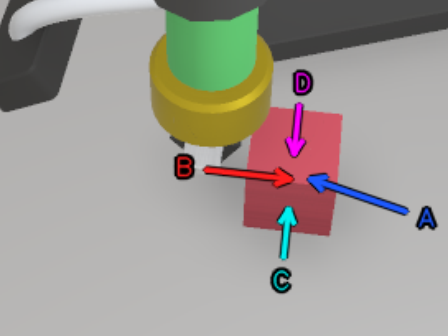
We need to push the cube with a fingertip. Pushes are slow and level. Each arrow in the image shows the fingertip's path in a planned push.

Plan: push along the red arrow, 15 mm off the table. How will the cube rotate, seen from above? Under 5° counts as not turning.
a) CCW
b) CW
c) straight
c
